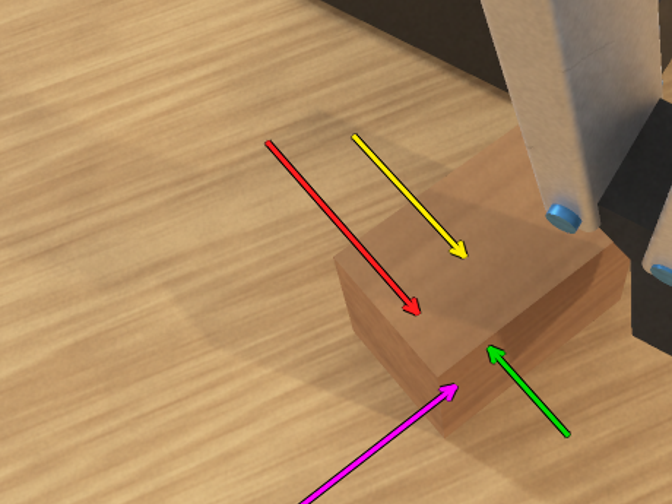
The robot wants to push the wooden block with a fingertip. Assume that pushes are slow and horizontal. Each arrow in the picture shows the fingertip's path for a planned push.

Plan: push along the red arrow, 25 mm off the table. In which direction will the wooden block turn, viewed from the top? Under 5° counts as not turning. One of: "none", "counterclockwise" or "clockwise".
counterclockwise
